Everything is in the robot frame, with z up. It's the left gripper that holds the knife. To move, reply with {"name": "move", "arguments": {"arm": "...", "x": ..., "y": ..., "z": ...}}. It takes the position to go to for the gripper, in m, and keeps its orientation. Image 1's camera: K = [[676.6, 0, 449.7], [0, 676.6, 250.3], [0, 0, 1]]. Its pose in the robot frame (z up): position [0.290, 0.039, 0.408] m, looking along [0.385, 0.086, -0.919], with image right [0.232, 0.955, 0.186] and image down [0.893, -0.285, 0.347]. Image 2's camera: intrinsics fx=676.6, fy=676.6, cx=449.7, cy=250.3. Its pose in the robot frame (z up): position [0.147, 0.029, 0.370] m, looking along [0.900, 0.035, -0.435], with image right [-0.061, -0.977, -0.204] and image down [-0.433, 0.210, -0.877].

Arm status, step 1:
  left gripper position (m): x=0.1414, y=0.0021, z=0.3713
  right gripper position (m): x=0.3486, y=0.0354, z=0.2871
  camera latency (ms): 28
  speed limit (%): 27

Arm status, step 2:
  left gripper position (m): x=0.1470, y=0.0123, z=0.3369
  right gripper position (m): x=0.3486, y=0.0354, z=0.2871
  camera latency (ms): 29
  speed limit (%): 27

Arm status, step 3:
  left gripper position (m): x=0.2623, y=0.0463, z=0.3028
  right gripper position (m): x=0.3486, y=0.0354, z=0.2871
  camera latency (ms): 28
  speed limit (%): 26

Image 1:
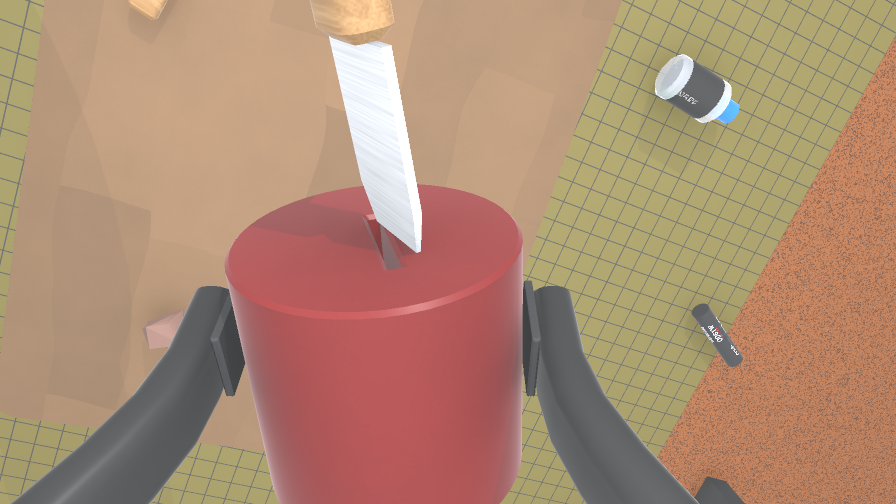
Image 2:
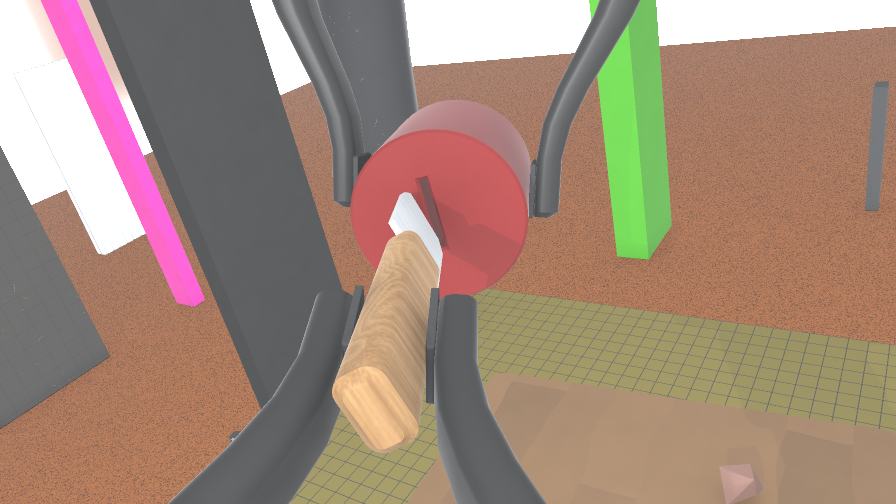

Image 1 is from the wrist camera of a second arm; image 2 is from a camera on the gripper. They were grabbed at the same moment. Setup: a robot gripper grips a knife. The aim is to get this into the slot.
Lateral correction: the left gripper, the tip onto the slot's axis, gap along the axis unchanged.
{"name": "move", "arguments": {"arm": "left", "x": 0.2619, "y": 0.0436, "z": 0.3031}}
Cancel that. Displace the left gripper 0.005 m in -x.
{"name": "move", "arguments": {"arm": "left", "x": 0.2573, "y": 0.0463, "z": 0.3028}}
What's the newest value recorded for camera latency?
28 ms
